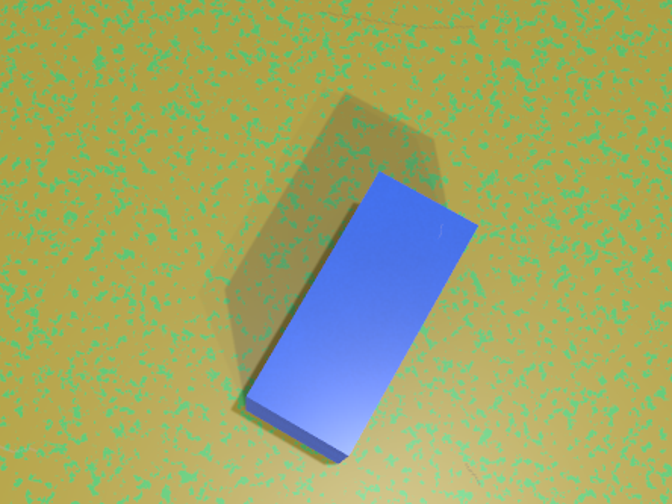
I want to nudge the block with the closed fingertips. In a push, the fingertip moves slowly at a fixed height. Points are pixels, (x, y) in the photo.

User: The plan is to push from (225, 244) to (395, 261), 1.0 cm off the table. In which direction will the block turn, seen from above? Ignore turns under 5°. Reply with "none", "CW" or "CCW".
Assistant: CW
